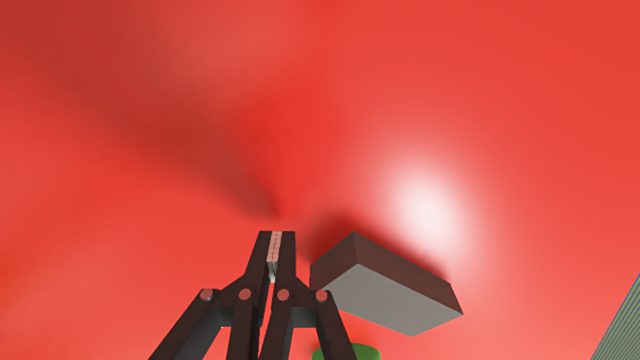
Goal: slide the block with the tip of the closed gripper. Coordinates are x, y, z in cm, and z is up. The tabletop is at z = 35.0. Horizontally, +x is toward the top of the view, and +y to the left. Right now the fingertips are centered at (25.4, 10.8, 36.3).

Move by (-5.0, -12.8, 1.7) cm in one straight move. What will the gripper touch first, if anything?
The block
